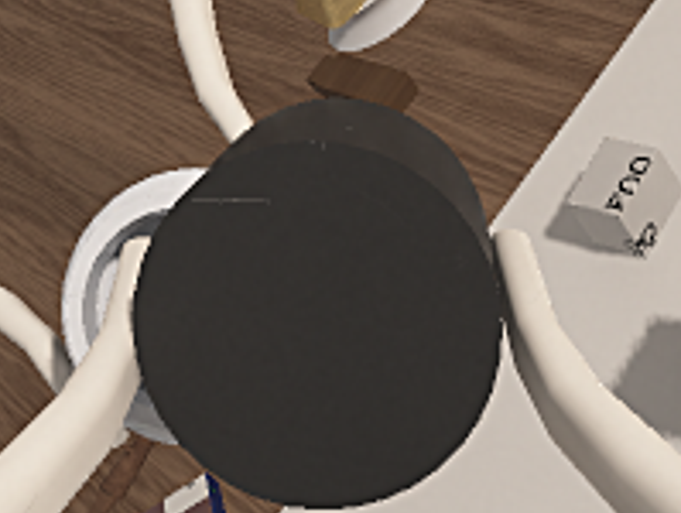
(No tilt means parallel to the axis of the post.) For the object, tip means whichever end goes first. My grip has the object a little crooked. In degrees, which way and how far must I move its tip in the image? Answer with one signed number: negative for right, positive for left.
3.0°

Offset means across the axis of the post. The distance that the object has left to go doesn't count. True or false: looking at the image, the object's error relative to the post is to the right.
True

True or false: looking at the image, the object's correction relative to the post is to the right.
False

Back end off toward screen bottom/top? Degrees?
Toward screen bottom, 14.1°

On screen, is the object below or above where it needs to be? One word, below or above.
above

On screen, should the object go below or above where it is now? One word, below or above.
below

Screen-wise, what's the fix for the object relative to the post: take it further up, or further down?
Take it further down on the screen.
